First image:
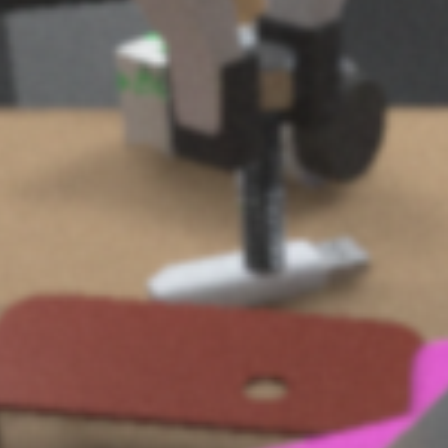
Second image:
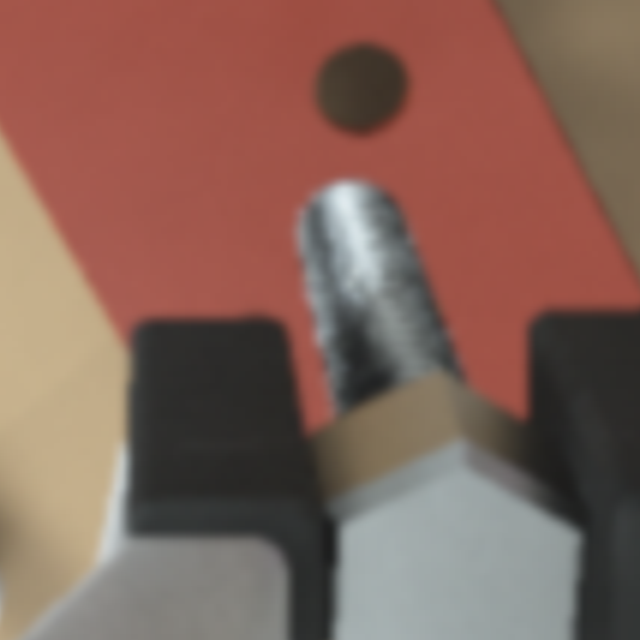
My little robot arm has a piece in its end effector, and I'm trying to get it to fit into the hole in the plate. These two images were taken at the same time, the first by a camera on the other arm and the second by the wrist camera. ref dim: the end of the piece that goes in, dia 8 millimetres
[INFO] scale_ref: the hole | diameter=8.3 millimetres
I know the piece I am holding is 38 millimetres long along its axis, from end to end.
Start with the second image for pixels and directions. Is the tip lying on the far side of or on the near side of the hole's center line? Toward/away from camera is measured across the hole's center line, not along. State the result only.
Far side
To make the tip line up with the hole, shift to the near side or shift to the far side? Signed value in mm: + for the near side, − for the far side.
1.1
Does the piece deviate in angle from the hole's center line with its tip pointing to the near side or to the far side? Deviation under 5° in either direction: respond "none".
none
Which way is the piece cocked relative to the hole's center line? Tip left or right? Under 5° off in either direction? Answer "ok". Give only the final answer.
ok
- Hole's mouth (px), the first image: (265, 387)
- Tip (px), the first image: (264, 267)
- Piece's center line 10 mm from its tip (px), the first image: (262, 215)
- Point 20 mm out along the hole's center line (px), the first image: (261, 289)
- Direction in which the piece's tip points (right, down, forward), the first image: [-0.03, 0.83, 0.56]
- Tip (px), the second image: (351, 230)
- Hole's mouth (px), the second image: (362, 89)
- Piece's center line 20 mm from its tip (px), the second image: (395, 381)
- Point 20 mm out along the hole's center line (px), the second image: (400, 186)
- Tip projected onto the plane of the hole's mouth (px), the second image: (318, 117)
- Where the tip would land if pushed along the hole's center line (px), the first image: (268, 374)
